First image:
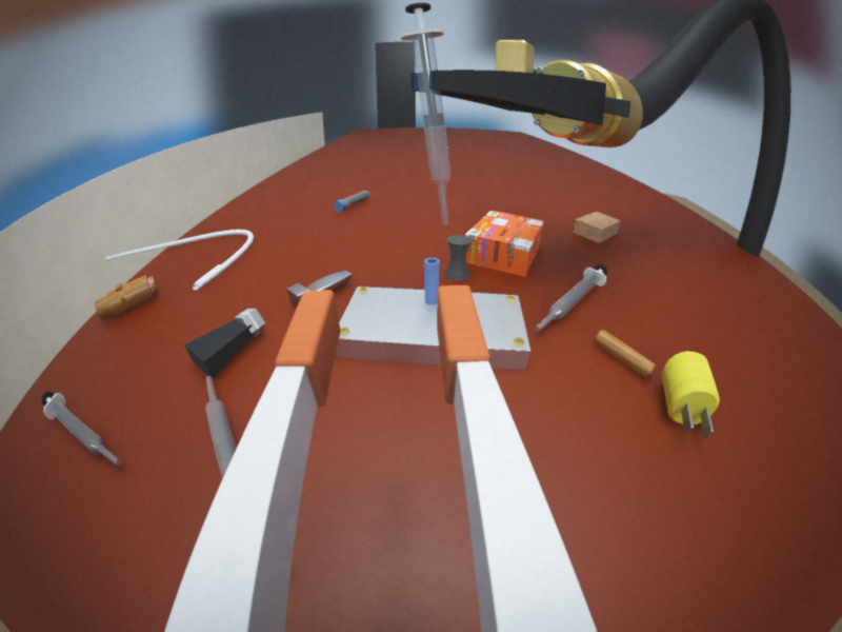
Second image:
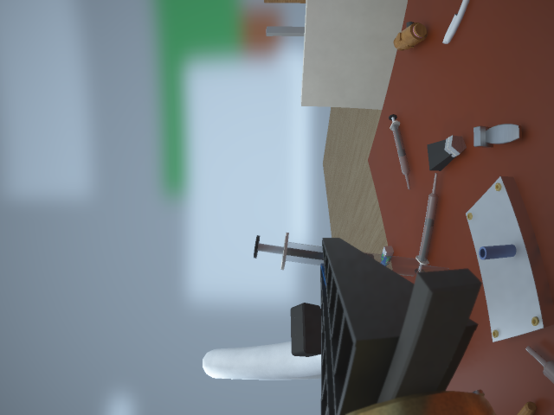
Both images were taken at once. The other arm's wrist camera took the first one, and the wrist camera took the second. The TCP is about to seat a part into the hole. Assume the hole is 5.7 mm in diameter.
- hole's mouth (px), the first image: (432, 261)
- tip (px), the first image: (445, 223)
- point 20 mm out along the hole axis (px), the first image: (432, 228)
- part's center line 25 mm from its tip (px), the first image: (440, 176)
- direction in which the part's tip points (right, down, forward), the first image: [0.12, 0.85, 0.51]
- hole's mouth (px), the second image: (482, 253)
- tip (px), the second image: (447, 270)
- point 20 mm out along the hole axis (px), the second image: (457, 255)
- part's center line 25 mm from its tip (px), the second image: (412, 267)
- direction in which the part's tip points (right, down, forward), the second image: [0.99, 0.15, 0.00]
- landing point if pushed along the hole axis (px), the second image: (479, 267)
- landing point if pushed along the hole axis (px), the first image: (444, 266)
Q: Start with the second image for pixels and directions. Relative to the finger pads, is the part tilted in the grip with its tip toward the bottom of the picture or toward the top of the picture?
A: down
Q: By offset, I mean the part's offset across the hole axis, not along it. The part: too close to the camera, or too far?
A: Too far
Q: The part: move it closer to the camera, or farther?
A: Closer
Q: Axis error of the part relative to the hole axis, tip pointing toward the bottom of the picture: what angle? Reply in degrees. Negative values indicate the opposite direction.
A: 8
